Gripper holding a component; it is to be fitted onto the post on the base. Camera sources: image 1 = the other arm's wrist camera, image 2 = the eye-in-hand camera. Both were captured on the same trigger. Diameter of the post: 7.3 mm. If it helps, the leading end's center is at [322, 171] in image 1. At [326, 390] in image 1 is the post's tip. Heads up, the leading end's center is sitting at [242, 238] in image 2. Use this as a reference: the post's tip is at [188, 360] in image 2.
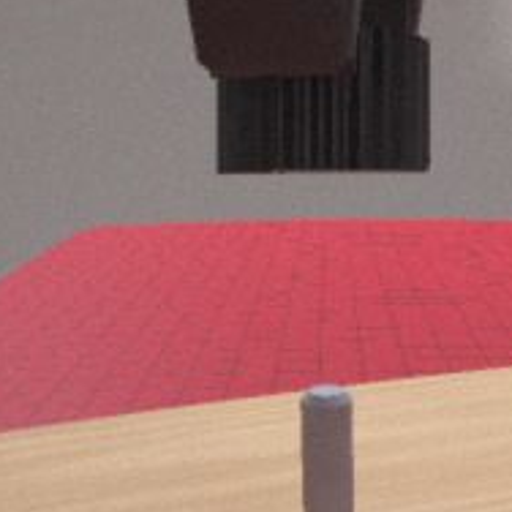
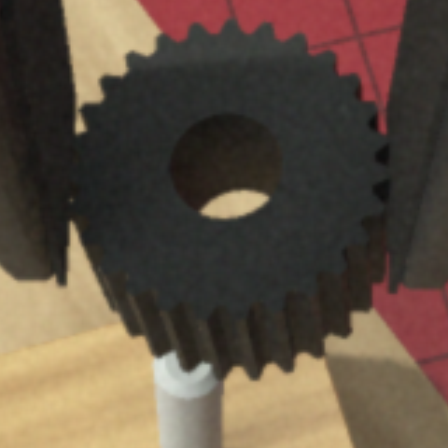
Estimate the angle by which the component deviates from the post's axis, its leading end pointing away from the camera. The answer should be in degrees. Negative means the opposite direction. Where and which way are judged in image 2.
+1
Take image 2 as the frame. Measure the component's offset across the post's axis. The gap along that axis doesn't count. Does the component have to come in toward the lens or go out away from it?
in
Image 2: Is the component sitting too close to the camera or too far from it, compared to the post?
Too far
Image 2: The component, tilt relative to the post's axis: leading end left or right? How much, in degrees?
right, 5°
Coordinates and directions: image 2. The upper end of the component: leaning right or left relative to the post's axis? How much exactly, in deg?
left, 5°
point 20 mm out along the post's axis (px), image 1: [325, 245]
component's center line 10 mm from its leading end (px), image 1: [323, 92]
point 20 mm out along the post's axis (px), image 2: [185, 291]
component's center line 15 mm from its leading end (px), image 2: [227, 171]
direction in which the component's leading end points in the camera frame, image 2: [0.06, 0.35, 0.94]
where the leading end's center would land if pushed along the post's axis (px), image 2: [237, 350]
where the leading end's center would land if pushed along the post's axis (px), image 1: [324, 402]
